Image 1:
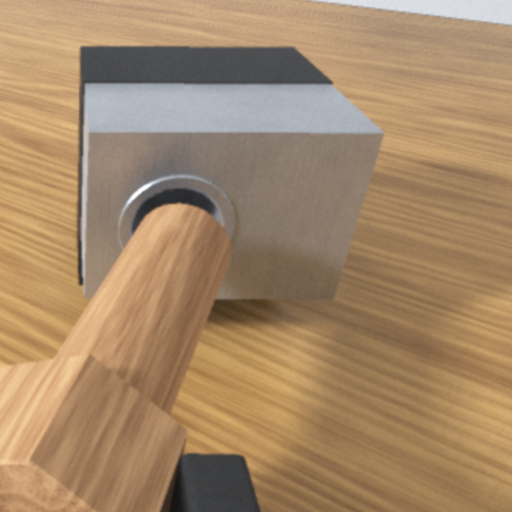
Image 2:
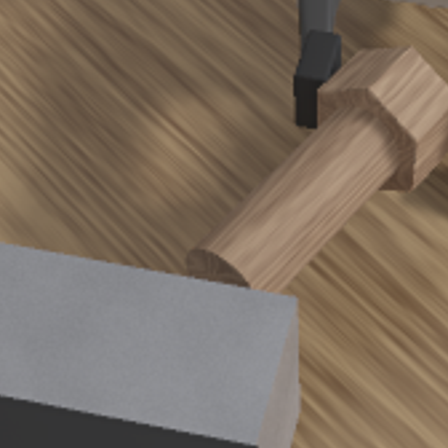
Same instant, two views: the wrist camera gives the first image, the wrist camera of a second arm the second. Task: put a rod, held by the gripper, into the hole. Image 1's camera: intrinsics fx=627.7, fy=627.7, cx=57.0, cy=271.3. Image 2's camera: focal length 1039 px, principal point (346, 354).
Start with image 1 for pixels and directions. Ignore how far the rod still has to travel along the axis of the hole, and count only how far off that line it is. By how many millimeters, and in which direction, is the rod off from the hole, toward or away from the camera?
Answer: 4 mm toward the camera

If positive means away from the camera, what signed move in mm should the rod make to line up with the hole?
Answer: +4 mm
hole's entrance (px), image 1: (176, 229)
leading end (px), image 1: (182, 246)
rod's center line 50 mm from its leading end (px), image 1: (119, 370)
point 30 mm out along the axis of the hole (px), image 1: (193, 290)
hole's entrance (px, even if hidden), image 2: (203, 340)
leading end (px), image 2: (221, 286)
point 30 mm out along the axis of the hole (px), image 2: (233, 253)
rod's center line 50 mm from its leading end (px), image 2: (329, 177)
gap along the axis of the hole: 16 mm
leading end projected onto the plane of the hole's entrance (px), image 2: (206, 333)
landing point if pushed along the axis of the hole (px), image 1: (174, 217)
